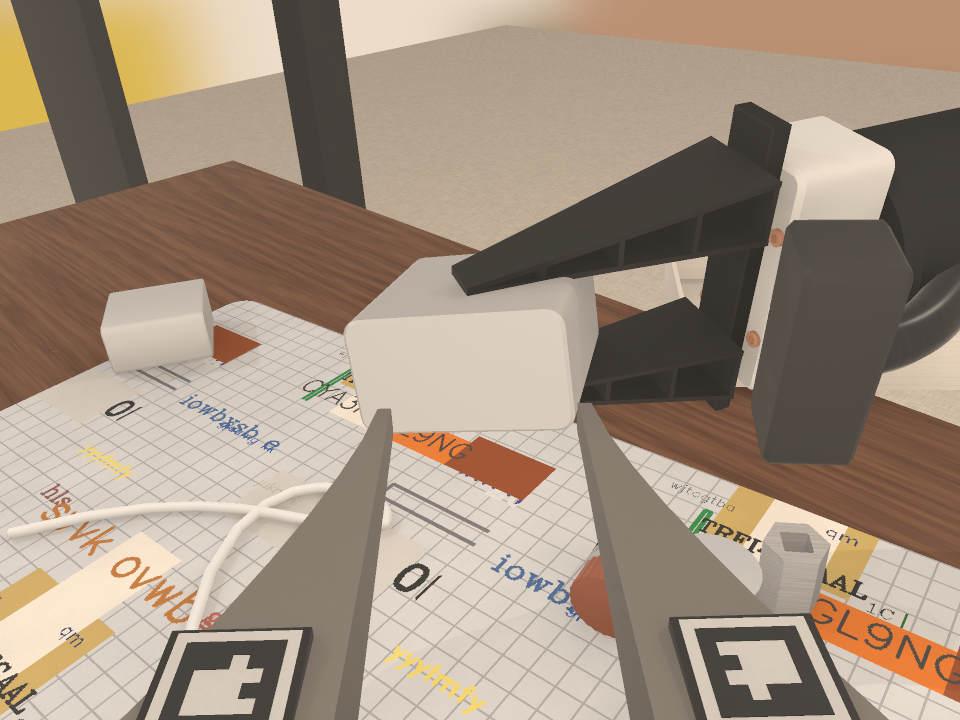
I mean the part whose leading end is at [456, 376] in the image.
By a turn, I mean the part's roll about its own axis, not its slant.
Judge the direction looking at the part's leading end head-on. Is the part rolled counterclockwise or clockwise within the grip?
Counterclockwise
